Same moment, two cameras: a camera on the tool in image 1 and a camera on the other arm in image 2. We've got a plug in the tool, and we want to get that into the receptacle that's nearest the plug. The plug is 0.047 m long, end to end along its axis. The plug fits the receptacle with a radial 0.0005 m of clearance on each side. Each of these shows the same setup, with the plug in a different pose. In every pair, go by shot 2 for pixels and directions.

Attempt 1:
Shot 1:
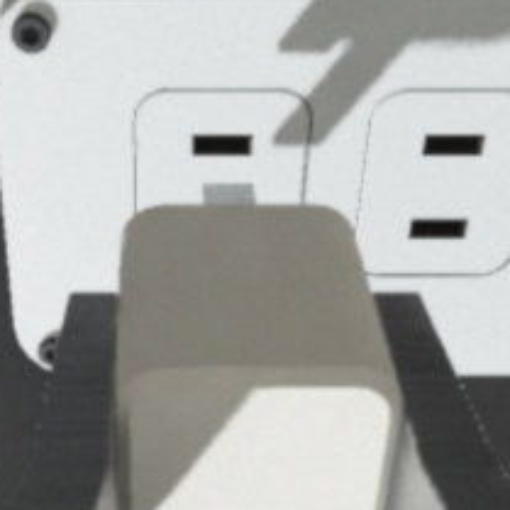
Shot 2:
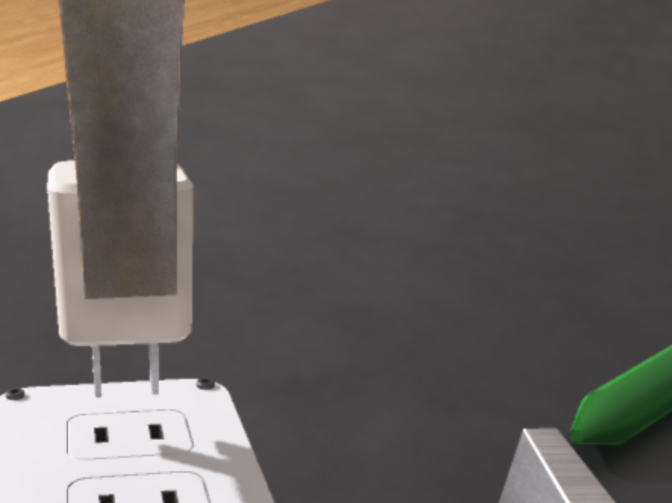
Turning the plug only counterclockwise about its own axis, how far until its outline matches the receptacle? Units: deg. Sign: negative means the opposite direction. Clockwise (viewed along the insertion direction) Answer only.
0

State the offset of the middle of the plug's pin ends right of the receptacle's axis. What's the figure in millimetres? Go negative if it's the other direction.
-0.1

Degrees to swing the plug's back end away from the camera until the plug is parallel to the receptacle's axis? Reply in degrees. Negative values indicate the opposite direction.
0
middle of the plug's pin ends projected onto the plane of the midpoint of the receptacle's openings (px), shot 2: [128, 433]

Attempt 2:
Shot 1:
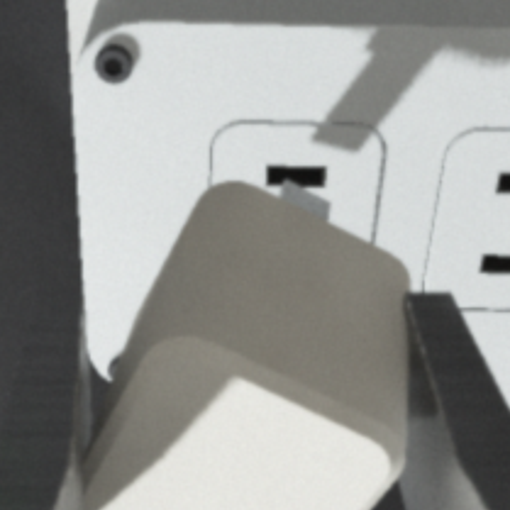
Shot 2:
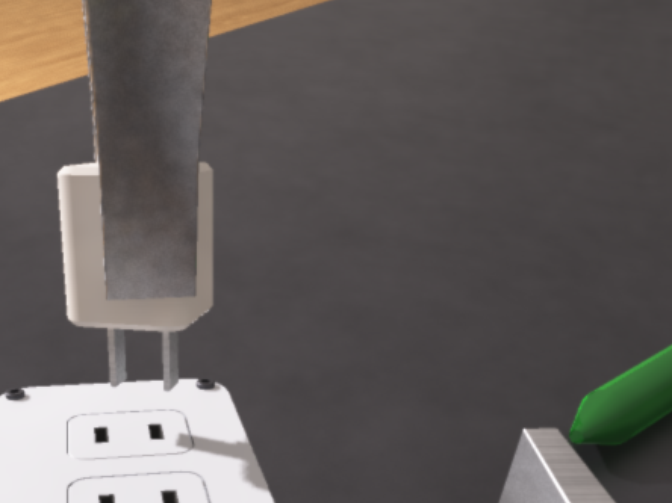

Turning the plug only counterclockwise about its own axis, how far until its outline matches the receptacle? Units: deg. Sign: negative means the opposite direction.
24

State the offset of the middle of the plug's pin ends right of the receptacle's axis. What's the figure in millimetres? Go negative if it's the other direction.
4.0

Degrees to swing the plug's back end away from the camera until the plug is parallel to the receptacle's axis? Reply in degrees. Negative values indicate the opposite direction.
-7
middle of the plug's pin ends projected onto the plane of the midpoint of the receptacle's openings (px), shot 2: [145, 428]

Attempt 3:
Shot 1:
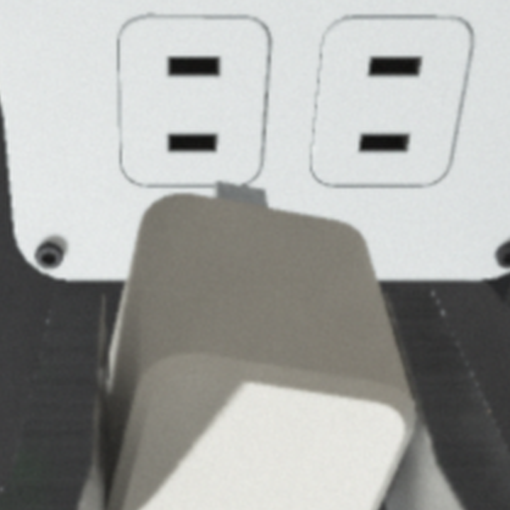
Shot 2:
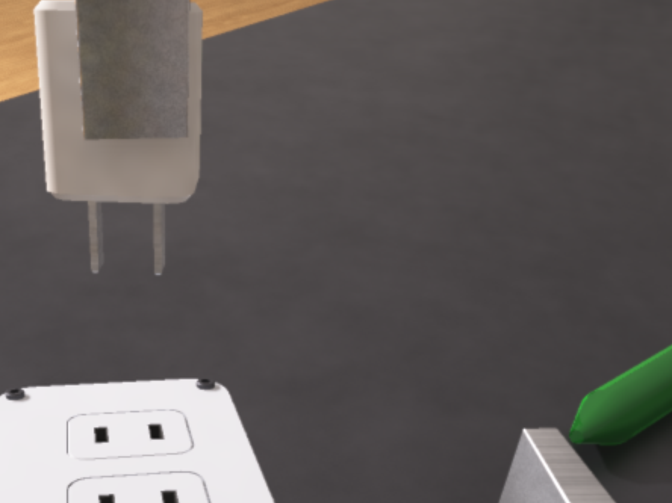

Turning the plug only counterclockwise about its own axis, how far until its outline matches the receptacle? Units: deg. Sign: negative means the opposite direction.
12

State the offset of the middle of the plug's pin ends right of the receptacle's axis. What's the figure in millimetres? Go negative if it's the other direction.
1.4

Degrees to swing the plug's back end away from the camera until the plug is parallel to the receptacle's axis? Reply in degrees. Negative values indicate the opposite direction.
0
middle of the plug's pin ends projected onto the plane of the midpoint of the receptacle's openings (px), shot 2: [135, 438]

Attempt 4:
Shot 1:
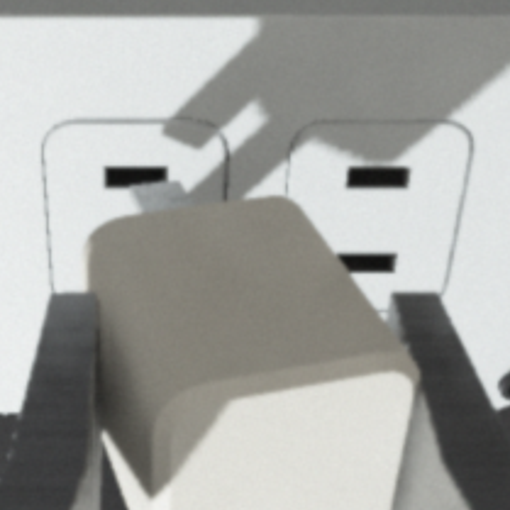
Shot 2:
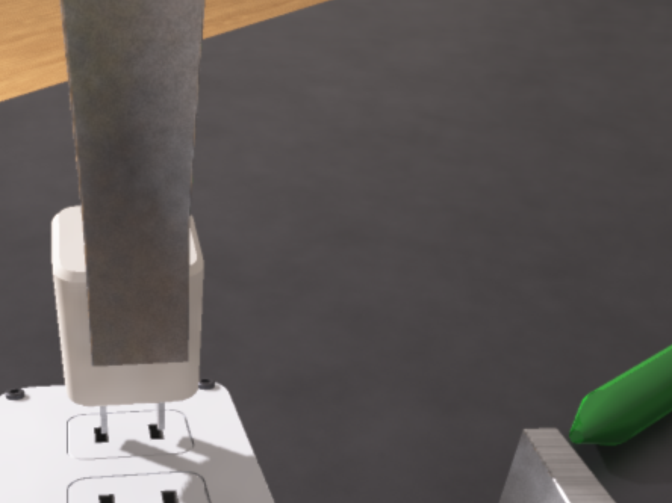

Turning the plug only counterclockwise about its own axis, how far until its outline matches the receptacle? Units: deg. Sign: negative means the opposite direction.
0

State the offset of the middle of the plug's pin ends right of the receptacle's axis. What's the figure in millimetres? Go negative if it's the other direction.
0.9

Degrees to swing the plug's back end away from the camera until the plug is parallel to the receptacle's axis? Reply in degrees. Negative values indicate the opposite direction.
15
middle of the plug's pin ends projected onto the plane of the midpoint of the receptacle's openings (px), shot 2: [132, 437]
